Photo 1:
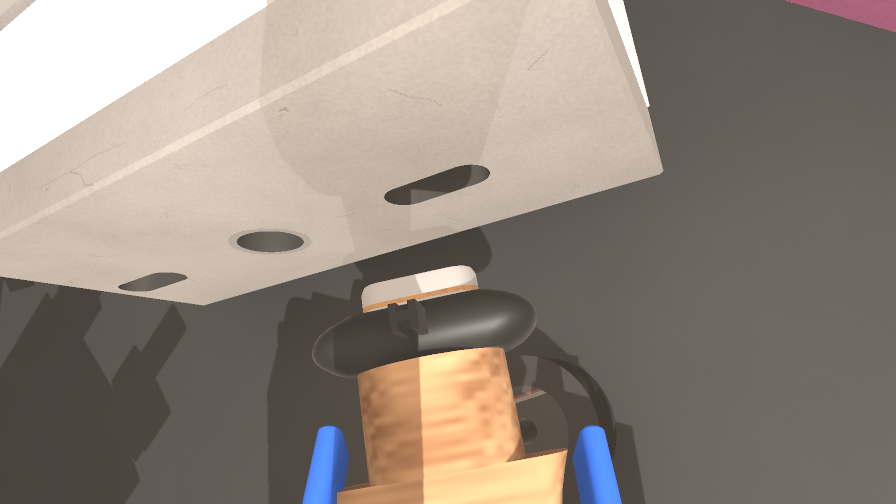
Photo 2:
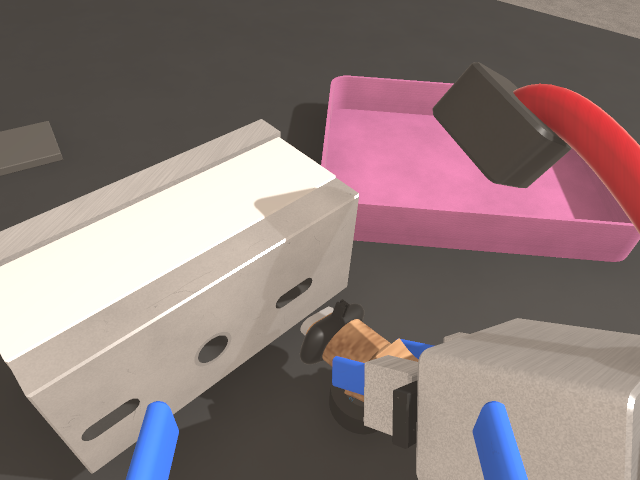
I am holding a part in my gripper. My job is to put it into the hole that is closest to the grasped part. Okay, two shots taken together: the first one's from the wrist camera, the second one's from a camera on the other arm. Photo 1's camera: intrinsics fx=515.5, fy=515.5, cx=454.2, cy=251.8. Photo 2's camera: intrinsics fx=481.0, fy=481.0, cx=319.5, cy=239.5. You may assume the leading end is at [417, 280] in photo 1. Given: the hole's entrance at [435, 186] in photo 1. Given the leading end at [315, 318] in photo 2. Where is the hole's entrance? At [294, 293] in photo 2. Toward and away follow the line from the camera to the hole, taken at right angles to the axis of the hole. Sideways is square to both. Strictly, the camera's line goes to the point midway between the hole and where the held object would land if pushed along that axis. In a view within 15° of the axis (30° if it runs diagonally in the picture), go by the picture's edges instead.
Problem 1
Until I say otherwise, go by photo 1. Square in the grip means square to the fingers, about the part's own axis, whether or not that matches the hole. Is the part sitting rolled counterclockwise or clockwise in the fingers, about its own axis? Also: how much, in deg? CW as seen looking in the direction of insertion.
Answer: counterclockwise, 9 degrees
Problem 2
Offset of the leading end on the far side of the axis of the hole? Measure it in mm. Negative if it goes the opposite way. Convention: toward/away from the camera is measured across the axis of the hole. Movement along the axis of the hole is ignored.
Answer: -0.9
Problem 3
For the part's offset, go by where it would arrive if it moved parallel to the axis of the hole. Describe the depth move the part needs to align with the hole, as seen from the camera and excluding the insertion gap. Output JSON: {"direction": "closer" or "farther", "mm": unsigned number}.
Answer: {"direction": "farther", "mm": 0.9}
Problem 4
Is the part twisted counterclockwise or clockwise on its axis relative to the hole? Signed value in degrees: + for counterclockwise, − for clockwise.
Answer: -20
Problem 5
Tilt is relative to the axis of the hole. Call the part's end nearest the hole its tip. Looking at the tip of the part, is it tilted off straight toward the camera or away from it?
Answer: Away
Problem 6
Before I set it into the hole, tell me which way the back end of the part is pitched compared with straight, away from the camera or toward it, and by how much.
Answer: Toward the camera by 2°
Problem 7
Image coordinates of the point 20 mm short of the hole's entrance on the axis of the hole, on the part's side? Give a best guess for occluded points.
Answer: [444, 277]
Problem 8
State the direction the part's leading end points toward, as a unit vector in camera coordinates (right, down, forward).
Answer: [-0.17, -0.93, 0.33]
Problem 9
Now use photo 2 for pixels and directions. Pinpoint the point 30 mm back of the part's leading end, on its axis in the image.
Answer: [364, 357]
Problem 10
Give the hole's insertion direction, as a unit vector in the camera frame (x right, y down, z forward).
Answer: [-0.68, -0.54, 0.49]
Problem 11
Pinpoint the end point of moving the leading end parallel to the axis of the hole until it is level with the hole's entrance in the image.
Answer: [287, 293]
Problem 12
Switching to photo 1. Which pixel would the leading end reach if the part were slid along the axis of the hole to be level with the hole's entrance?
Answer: [409, 186]
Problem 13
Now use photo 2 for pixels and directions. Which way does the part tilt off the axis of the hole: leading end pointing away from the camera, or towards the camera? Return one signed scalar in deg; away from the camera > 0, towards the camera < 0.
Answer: -2
